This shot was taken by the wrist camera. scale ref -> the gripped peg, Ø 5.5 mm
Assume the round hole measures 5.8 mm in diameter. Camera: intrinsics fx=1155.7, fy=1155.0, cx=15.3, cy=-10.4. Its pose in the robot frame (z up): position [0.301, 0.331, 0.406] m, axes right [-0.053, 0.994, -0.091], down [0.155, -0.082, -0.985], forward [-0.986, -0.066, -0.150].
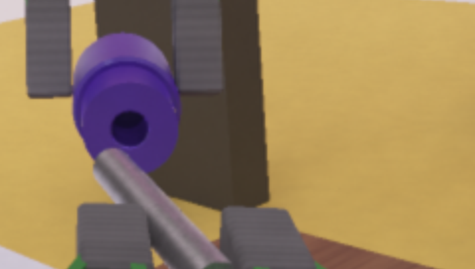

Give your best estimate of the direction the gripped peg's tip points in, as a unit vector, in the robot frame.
[-0.97, -0.24, 0.02]

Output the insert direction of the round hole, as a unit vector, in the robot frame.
[-1.00, 0.00, -0.01]

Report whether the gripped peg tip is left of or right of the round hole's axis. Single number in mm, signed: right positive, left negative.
-3.3

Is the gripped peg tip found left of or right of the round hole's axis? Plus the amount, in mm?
3.3 mm left

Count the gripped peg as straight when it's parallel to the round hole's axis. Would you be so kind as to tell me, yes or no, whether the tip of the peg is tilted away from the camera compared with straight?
No

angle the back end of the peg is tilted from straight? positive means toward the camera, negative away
-3°

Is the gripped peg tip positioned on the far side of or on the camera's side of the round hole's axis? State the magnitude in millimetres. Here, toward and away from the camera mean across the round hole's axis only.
0.8 mm to the camera's side

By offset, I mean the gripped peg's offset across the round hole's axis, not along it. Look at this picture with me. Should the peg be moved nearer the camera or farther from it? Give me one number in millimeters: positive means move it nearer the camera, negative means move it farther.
-0.8 mm

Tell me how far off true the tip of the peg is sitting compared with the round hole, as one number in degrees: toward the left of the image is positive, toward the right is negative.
14°

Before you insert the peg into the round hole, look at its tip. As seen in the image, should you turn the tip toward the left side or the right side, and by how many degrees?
The right side, 14 degrees
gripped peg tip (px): [112, 167]
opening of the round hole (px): [129, 129]
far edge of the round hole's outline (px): [132, 147]
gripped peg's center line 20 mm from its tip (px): [156, 217]
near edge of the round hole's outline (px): [127, 111]
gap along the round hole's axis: 21.0 mm
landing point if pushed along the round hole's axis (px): [108, 127]
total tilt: 14°
